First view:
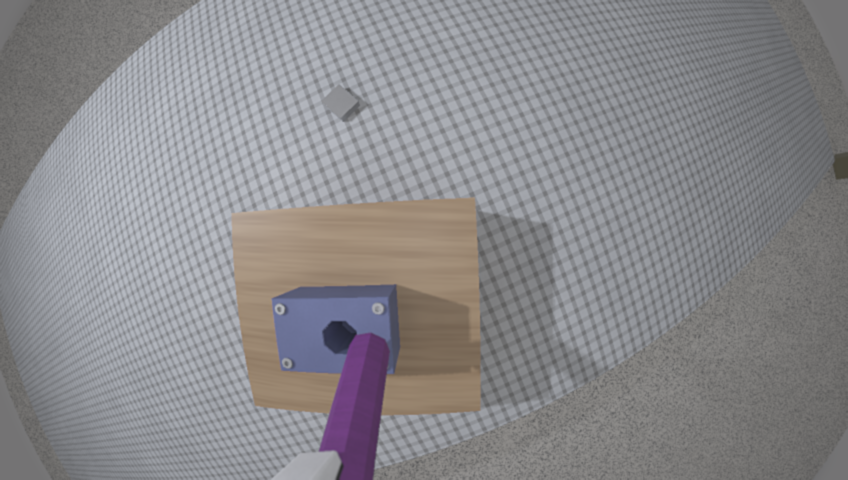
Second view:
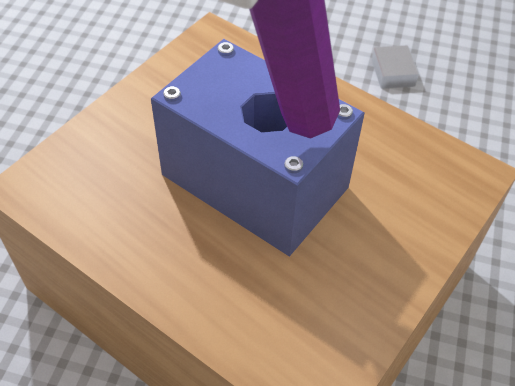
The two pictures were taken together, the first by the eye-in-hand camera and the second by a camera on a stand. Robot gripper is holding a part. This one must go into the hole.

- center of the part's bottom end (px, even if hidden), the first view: (369, 347)
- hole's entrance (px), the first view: (340, 338)
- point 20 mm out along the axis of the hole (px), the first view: (329, 350)
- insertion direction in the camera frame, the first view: [0.00, 0.00, 1.00]
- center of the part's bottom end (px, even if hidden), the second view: (310, 112)
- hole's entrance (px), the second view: (268, 111)
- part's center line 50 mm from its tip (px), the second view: (289, 20)
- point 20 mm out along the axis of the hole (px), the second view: (270, 69)
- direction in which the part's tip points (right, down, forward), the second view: [0.18, 0.37, 0.91]
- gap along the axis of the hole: 11.6 mm
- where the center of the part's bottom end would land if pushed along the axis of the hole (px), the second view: (307, 136)
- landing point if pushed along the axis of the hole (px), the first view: (373, 340)

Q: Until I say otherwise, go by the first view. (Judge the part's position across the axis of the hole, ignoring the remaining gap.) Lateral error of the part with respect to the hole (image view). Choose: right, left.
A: Right

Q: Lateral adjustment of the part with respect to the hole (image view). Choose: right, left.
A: Left

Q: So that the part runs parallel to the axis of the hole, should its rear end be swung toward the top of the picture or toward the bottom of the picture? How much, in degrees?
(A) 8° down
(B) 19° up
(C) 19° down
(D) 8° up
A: B

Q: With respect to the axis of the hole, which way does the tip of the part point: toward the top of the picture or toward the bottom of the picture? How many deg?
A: up, 19°

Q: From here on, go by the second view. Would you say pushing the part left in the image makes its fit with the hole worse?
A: No

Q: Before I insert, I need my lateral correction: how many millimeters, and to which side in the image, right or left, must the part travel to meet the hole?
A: 14.3 mm, left
